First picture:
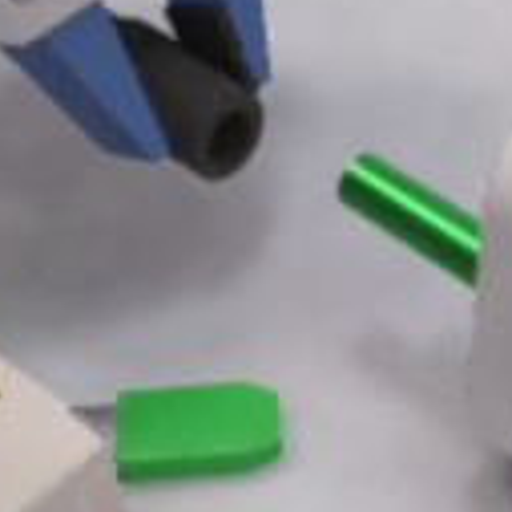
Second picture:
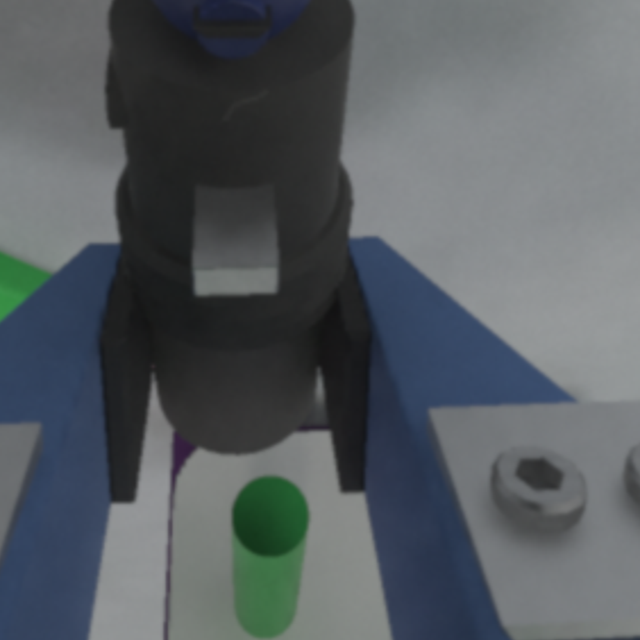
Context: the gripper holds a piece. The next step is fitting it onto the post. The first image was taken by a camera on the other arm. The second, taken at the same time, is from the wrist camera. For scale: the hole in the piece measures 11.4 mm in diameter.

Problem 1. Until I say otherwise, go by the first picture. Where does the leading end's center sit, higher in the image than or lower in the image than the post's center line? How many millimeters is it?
6.3 mm lower
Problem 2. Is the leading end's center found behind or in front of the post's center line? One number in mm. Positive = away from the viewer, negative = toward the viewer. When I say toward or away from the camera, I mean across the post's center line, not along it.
1.7
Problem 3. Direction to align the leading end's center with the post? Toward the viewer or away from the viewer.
Toward
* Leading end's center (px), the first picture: (230, 137)
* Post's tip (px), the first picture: (357, 178)
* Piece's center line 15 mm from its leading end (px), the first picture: (175, 103)
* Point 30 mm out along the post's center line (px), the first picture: (237, 101)
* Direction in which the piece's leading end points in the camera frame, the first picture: [0.76, 0.48, -0.44]
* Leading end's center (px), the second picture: (237, 378)
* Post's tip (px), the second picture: (270, 515)
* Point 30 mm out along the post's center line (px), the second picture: (276, 411)
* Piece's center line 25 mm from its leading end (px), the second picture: (235, 238)
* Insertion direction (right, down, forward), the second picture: [-0.04, 0.72, 0.70]
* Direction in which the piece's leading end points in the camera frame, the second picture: [-0.04, 0.74, 0.67]
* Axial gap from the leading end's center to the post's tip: 28.3 mm
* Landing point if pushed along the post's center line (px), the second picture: (238, 478)
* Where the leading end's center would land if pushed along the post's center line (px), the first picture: (342, 210)
